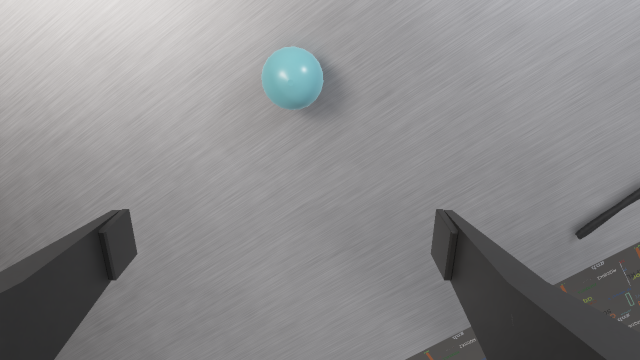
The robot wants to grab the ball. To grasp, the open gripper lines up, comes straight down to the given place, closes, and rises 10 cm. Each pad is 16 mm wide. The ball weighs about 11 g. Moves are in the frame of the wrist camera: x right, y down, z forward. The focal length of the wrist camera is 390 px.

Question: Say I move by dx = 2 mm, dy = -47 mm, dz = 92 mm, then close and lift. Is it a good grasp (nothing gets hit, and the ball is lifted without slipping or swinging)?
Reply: No
